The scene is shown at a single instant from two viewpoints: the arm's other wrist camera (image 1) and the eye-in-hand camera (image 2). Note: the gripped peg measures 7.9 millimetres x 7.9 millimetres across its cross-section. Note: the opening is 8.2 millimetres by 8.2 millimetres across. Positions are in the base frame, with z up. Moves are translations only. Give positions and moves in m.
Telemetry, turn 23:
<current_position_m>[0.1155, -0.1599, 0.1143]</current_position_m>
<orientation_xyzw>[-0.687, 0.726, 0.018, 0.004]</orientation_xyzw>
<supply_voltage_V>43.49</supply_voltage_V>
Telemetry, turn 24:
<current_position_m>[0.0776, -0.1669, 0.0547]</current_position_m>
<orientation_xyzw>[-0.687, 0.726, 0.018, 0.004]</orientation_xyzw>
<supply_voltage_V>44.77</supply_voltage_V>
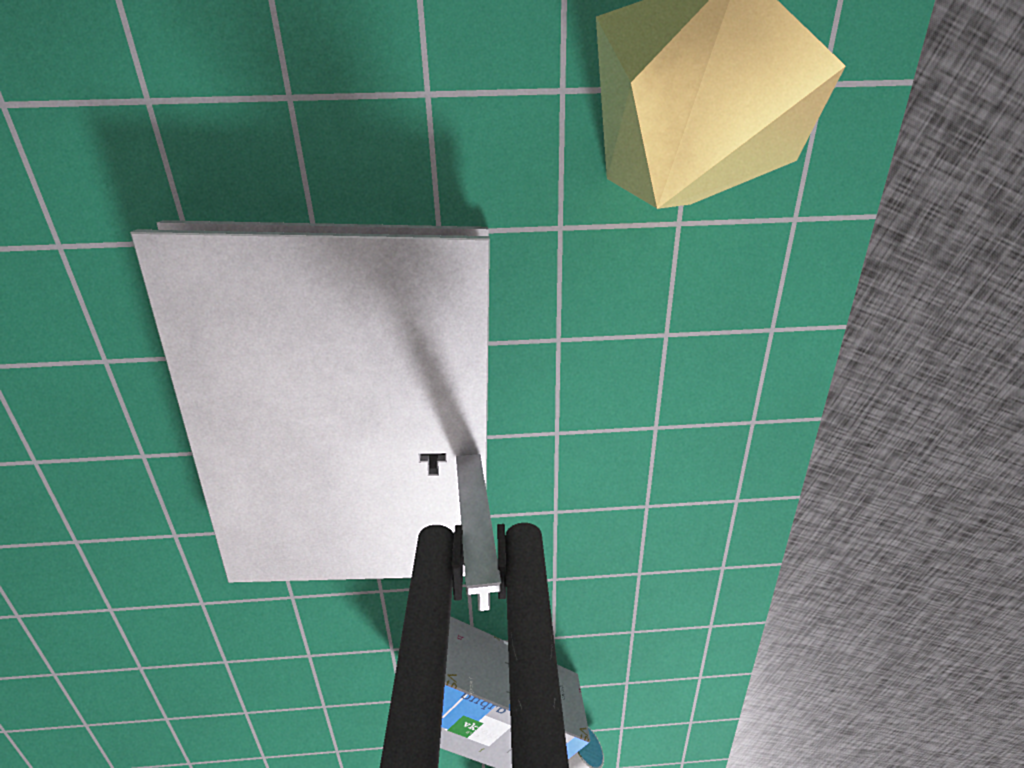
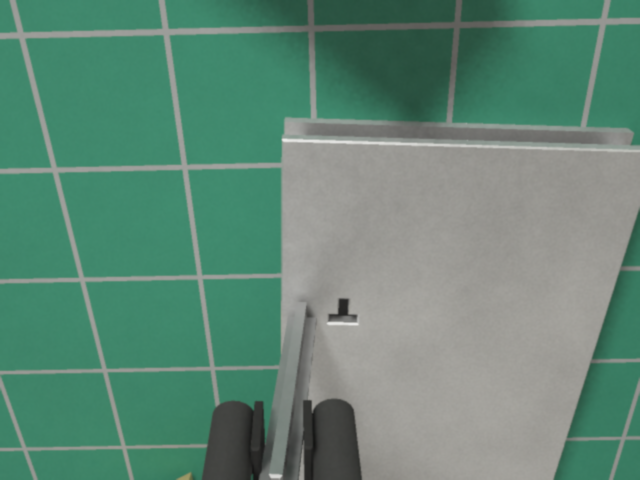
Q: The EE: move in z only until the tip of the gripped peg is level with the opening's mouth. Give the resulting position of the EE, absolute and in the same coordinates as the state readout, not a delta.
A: [0.0776, -0.1669, 0.0541]
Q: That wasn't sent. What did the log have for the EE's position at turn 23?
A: [0.1155, -0.1599, 0.1143]
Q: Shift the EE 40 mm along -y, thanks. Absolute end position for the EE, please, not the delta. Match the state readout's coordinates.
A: [0.0776, -0.2069, 0.0547]
